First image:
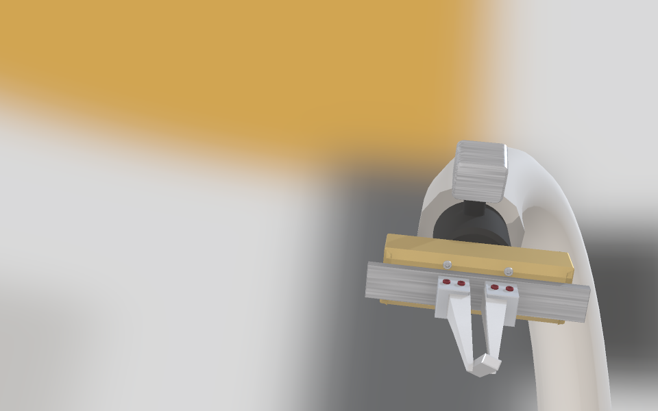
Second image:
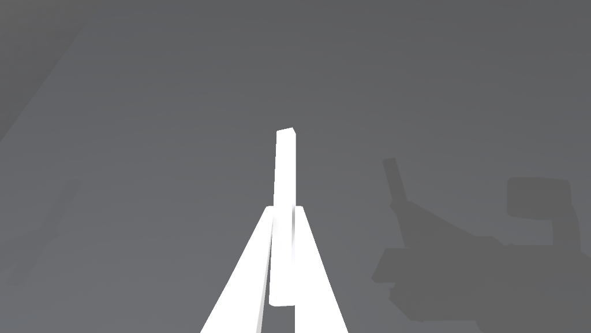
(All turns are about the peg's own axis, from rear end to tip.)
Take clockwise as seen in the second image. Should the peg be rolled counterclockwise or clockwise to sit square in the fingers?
Clockwise
